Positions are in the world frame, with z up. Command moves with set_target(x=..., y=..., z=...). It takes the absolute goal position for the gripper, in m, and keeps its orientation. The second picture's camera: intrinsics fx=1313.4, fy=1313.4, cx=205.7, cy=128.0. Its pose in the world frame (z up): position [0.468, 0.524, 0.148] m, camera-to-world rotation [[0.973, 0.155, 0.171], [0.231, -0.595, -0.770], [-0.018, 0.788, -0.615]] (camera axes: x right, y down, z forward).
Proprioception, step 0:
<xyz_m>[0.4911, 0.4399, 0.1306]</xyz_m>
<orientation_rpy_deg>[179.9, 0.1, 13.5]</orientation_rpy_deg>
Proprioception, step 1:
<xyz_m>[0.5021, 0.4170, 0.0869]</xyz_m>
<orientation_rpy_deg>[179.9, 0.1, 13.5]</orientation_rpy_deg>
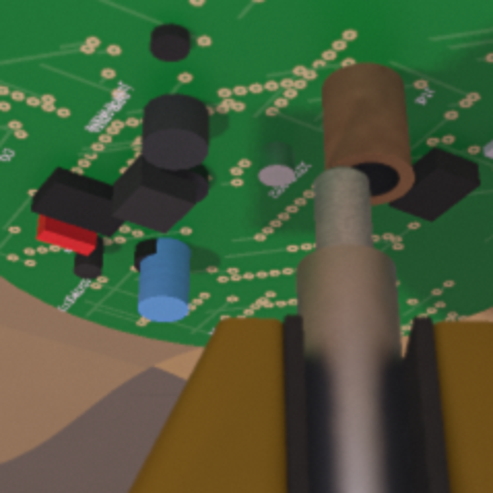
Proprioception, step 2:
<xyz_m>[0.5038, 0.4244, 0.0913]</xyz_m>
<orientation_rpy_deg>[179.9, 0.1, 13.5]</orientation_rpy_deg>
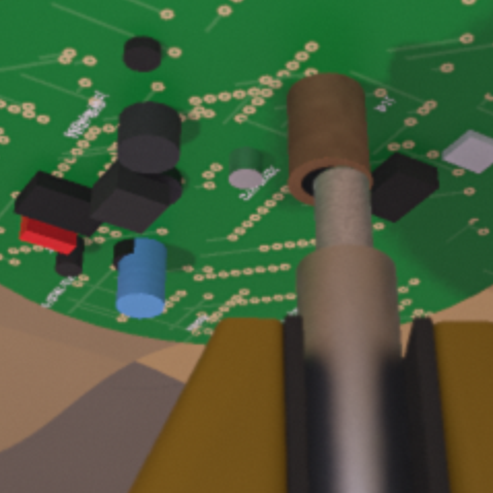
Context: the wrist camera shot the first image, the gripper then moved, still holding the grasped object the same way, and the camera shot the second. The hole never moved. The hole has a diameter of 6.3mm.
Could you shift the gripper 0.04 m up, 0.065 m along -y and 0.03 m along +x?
set_target(x=0.5338, y=0.3594, z=0.1313)
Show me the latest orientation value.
[179.9, 0.1, 13.5]
